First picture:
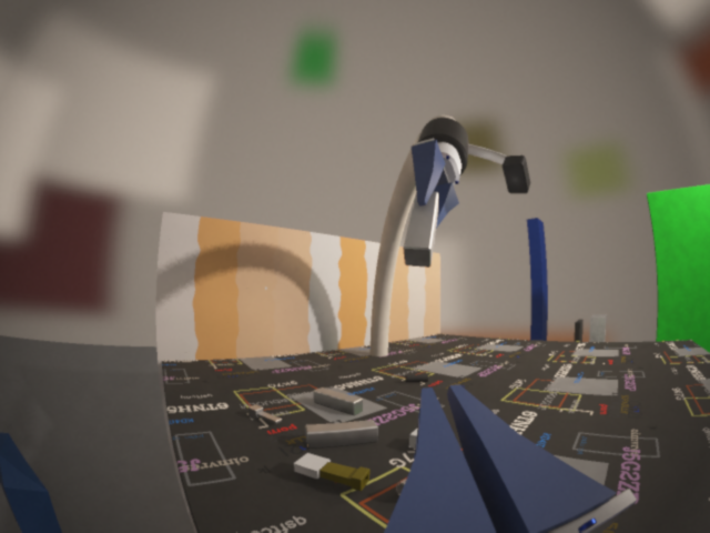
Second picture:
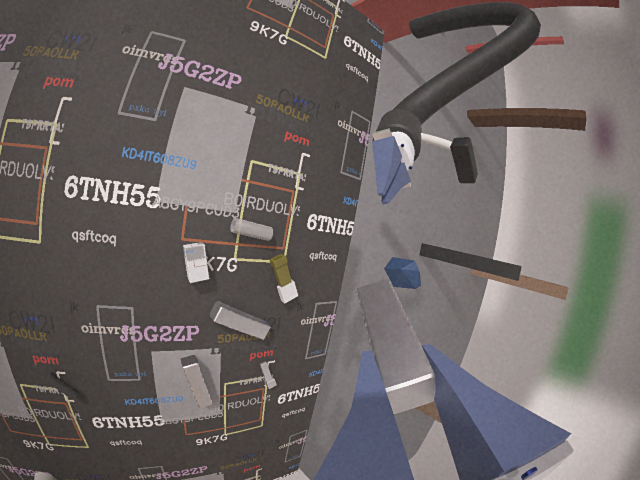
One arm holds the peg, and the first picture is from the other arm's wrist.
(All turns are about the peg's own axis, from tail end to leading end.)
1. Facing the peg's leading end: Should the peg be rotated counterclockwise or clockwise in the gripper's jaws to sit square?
Counterclockwise
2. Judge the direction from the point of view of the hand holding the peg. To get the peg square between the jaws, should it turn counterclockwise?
No
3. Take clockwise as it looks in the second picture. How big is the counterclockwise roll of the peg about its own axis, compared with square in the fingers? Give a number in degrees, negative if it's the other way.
17
